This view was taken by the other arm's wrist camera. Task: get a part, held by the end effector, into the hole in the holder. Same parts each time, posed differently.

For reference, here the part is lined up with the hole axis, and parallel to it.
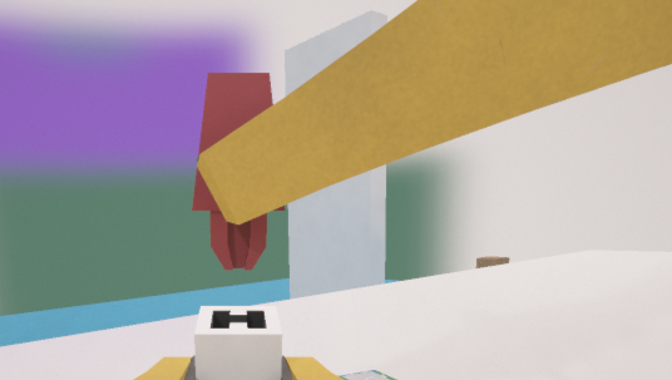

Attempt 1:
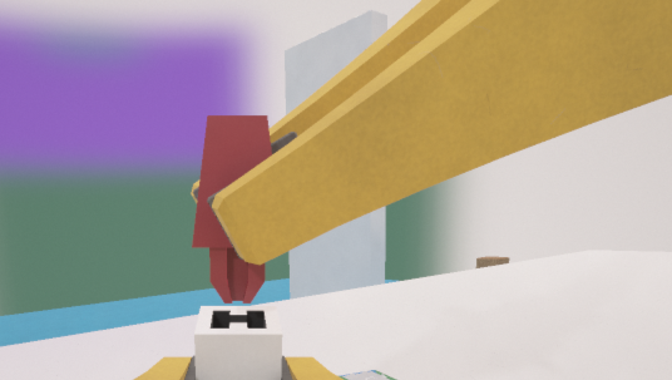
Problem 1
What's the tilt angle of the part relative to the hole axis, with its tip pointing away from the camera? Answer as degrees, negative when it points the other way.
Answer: 0
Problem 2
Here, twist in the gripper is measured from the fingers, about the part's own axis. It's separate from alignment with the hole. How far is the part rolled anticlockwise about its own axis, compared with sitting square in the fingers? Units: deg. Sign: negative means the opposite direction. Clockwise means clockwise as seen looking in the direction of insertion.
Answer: -14
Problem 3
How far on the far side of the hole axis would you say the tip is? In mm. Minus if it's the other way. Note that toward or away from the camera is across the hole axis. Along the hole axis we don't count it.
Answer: 0.0
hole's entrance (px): x=238, y=318

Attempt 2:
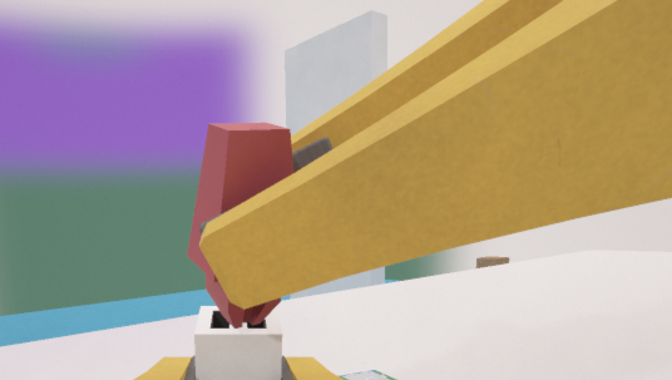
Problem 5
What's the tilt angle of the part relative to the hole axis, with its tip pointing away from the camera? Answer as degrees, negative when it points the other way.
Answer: 9
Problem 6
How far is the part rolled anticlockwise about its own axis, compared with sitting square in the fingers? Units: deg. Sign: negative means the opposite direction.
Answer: 26
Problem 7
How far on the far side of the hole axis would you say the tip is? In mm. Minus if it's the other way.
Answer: -7.4
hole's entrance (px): x=238, y=318

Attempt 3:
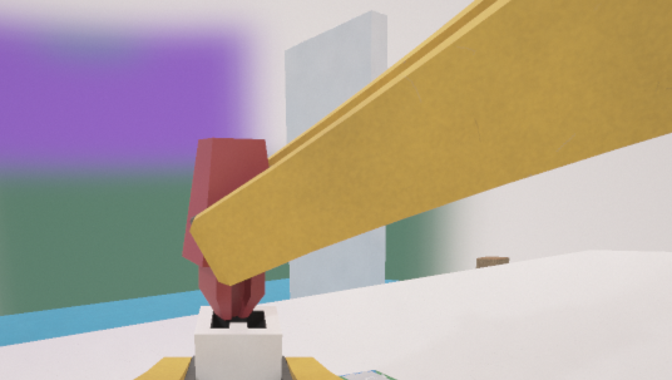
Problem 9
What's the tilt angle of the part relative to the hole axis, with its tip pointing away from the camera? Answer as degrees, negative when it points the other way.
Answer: -2
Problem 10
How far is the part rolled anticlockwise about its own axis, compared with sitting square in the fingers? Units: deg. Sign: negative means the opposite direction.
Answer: 24
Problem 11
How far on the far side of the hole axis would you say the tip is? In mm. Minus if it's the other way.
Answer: 1.3
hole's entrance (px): x=238, y=318
